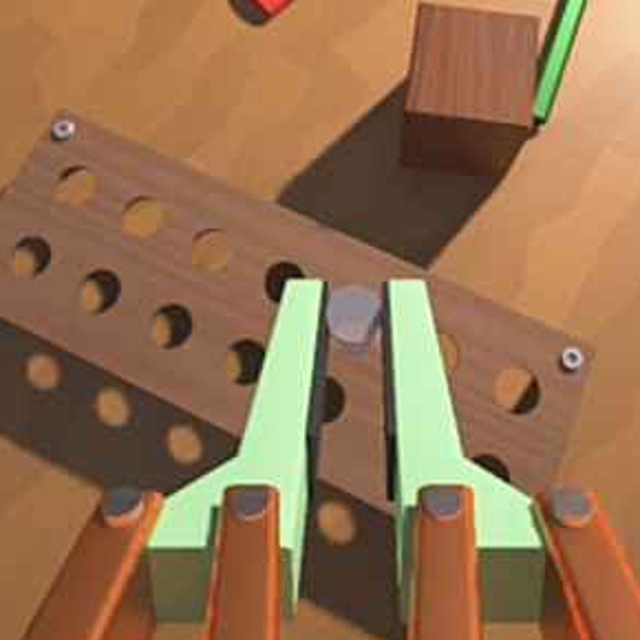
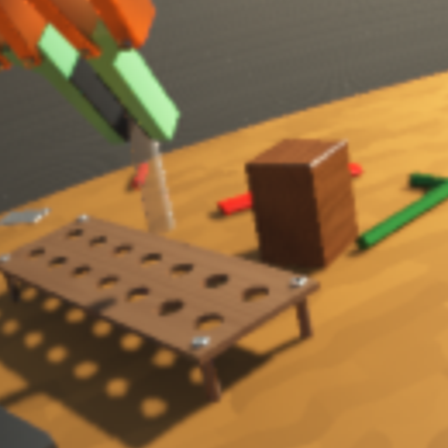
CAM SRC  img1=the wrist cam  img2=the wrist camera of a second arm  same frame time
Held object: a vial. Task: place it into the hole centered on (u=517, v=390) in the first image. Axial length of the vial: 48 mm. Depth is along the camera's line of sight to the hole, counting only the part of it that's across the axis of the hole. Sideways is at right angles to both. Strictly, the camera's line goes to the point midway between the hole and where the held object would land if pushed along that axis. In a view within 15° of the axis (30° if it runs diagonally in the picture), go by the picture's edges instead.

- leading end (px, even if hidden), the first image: (358, 335)
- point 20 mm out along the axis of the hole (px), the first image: (532, 389)
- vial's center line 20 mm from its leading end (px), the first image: (356, 327)
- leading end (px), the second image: (161, 229)
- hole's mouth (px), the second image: (253, 293)
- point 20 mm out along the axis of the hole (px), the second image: (243, 242)
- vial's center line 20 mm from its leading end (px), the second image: (151, 179)
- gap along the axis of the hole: 20.1 mm
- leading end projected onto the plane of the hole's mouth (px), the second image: (173, 277)
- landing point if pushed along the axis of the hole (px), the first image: (359, 342)
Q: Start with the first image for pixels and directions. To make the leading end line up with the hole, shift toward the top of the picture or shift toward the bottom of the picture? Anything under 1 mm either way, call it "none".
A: down
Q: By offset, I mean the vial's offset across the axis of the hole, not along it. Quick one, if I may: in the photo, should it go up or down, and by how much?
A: Down, 11.8 mm
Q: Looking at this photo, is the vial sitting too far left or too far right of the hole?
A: It's sitting too far left.
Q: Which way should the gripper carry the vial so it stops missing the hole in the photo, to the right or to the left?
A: It should carry it to the right.
